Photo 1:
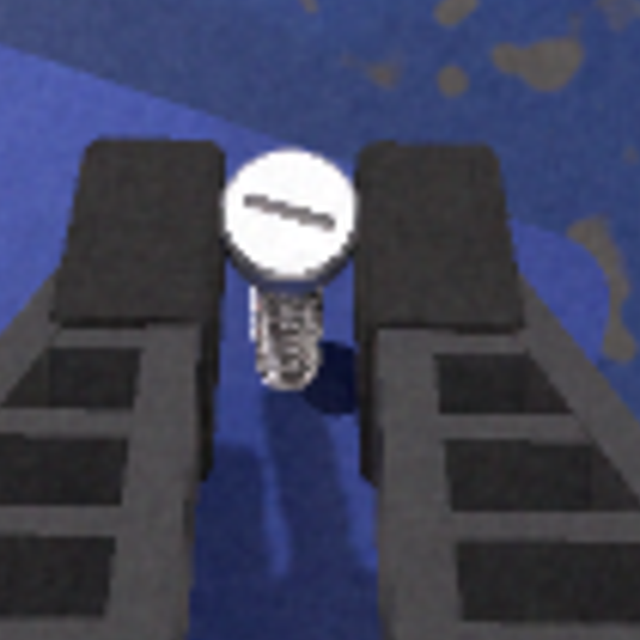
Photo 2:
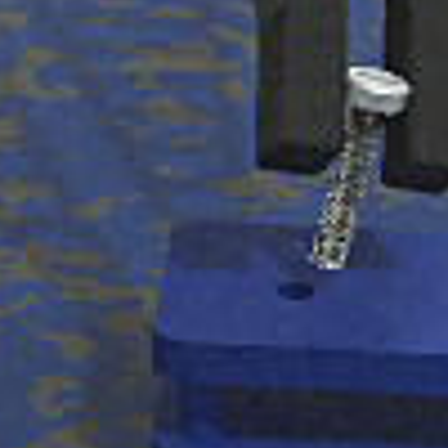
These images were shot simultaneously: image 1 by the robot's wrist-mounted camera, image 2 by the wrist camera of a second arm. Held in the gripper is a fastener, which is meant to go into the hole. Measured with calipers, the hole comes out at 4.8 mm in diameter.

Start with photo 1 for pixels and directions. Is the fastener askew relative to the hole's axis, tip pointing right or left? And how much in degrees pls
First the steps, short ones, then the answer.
Tip at x=287, y=360
20 mm back along its center line: x=289, y=236
If it were straight, that would be at x=364, y=242
The difference has a component of 73.4 px left
At about 17.86 px/mm, that's 73.4 / 17.86 = 4.1 mm
Its tail end leans asin(4.1 / 20) = 12° that way, so its tip points right
=> 12° right
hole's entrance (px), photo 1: x=334, y=378
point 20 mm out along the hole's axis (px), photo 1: x=414, y=265
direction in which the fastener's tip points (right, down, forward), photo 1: [-0.02, 0.48, 0.88]
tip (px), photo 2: x=326, y=263
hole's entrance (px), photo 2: x=295, y=290
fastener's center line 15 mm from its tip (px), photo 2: x=358, y=146
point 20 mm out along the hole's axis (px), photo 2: x=302, y=133
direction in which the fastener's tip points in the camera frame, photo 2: [-0.25, 0.88, 0.41]
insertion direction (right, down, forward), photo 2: [-0.05, 0.88, 0.47]
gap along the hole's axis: 3.2 mm
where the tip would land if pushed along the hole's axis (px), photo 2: x=325, y=287
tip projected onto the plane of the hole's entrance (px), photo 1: x=276, y=377

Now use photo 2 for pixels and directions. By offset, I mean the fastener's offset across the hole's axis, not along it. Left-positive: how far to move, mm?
3.5 mm

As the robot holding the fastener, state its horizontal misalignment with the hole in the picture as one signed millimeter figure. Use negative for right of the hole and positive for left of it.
-3.5 mm
